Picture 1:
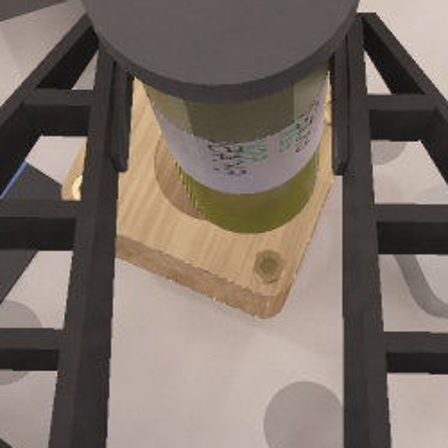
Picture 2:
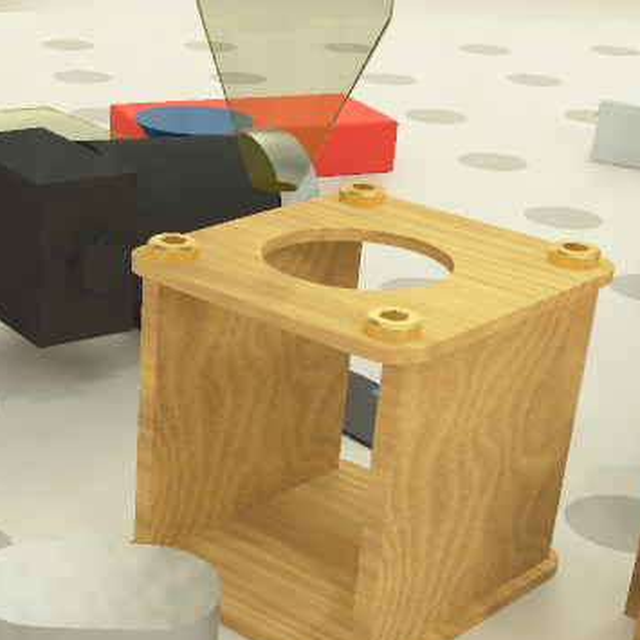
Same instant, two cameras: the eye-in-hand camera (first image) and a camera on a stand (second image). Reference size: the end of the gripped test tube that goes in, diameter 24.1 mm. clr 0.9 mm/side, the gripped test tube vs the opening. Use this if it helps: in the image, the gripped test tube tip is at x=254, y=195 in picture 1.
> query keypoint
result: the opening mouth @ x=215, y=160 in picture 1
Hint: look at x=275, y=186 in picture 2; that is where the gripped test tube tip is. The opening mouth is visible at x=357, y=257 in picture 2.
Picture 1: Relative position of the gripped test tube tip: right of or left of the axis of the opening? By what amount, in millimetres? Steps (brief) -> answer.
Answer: Bottom at x=254, y=195, opening at x=215, y=160
Gap along the axis ≈ 10.3 mm
Pushed straight in, it lands at x=253, y=206
Its miss has a component of 38.7 px right
Scale that way ≈ 4.77 px/mm
Offset = 38.7 / 4.77 = 8.1 mm
Answer: 8.1 mm right
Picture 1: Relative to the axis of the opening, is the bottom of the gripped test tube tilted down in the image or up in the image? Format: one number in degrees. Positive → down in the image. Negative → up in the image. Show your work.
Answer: Bottom at x=254, y=195
50 mm back along its center line: x=243, y=115
If it were straight, that would be at x=257, y=121
The difference has a component of 5.7 px up in the image
At about 6.42 px/mm, that's 5.7 / 6.42 = 0.9 mm
Its top leans asin(0.9 / 50) = 1° that way, so its bottom points down in the image
Answer: 1
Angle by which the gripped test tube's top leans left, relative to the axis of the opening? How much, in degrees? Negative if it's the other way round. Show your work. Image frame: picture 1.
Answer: Bottom at x=254, y=195
50 mm back along its center line: x=243, y=115
If it were straight, that would be at x=257, y=121
The difference has a component of 14.7 px left
At about 6.71 px/mm, that's 14.7 / 6.71 = 2.2 mm
Its top leans asin(2.2 / 50) = 3° that way, so its bottom points right
Answer: 3
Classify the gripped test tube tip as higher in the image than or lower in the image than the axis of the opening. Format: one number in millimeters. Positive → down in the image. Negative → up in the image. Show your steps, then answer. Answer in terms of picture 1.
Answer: Bottom at x=254, y=195, opening at x=215, y=160
Gap along the axis ≈ 10.3 mm
Pushed straight in, it lands at x=253, y=206
Its miss has a component of 45.9 px down in the image
Scale that way ≈ 4.68 px/mm
Offset = 45.9 / 4.68 = 9.8 mm
Answer: 9.8
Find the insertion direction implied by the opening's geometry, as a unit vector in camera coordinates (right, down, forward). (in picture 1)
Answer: [-0.02, 0.36, 0.93]
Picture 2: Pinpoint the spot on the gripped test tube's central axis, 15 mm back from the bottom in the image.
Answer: x=287, y=66
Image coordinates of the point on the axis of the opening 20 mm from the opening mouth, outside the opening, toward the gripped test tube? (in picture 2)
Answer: x=373, y=106
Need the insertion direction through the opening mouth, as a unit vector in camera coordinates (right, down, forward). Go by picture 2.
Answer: [-0.04, 0.87, 0.49]
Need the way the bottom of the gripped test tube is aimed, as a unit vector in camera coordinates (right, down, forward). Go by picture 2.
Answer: [-0.07, 0.89, 0.45]
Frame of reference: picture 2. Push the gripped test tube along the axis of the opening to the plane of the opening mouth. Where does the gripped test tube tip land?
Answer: x=269, y=263
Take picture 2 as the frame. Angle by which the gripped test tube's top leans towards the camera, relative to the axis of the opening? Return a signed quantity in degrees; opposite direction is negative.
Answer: -2
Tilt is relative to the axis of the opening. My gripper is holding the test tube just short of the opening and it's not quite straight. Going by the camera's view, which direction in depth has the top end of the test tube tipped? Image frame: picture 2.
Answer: Away from the camera
